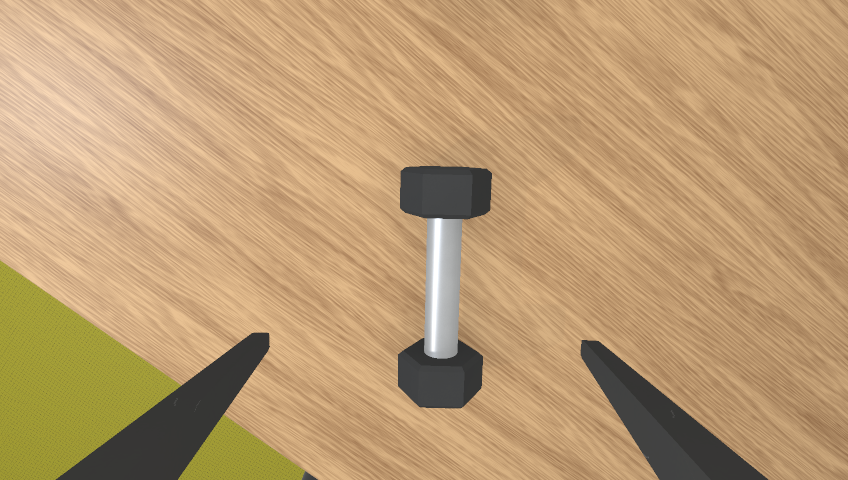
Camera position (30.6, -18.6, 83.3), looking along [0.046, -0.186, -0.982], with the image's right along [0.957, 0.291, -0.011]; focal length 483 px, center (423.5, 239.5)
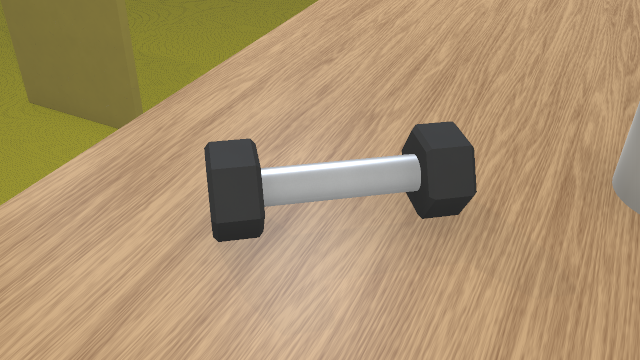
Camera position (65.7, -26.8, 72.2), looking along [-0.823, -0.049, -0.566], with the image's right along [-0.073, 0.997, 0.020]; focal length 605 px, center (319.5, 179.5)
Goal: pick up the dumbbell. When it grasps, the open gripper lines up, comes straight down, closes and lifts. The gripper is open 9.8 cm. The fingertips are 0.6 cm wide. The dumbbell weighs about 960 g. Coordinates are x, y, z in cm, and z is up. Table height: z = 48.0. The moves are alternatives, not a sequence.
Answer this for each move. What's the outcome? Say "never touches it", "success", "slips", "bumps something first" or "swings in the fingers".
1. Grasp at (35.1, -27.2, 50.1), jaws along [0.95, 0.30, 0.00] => success
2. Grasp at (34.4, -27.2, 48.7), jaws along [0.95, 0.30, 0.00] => success
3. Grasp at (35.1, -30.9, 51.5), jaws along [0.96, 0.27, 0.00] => slips
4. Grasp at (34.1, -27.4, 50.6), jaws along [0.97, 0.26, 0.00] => success
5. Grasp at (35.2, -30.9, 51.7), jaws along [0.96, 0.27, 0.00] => slips
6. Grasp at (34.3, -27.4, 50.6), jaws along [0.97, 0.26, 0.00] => success
